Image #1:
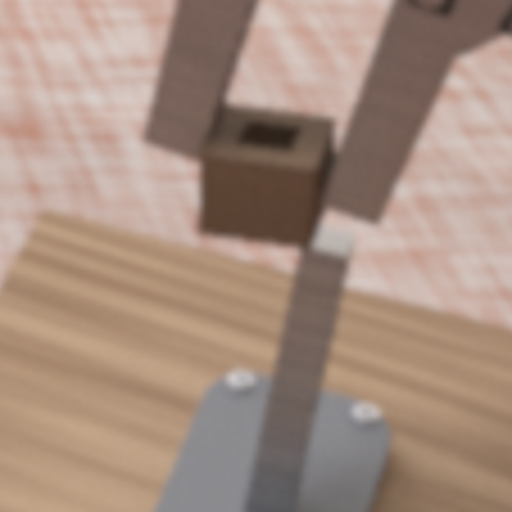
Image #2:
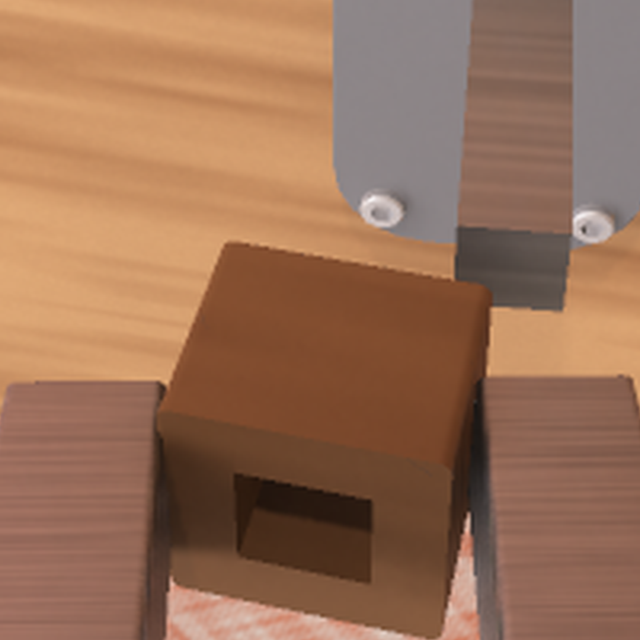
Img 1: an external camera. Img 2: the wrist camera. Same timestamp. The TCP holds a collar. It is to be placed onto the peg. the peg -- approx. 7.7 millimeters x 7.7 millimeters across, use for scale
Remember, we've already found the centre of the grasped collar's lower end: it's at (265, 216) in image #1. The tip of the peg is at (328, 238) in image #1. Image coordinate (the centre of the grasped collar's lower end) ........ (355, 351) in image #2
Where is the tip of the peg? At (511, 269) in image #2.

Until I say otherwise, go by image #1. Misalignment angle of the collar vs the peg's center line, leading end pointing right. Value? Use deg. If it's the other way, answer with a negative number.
+7
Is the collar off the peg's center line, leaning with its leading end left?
no
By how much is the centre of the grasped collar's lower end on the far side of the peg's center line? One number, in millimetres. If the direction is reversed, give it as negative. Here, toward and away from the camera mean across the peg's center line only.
-3.9
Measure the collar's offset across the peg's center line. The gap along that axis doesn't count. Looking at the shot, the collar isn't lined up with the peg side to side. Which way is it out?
Left
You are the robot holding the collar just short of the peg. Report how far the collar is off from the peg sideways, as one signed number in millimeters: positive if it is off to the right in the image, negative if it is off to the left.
-10.6 mm
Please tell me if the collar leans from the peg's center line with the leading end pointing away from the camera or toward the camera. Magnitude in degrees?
toward, 1°
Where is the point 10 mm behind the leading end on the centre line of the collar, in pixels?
(267, 161)
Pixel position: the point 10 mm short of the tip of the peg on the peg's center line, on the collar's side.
(340, 186)
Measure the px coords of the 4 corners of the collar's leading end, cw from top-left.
(221, 182), (332, 197), (310, 251), (196, 235)
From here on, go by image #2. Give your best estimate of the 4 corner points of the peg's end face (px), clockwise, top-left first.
(456, 225), (572, 234), (563, 312), (452, 303)
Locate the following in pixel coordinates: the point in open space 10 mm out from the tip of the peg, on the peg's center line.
(506, 385)
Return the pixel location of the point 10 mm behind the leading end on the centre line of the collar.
(321, 469)
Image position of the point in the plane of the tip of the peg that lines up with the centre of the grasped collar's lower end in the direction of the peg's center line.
(361, 306)
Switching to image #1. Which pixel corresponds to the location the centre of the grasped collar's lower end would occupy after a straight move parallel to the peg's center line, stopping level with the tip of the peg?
(260, 237)
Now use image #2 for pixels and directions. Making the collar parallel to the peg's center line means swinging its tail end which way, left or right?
right
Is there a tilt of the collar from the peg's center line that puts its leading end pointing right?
yes
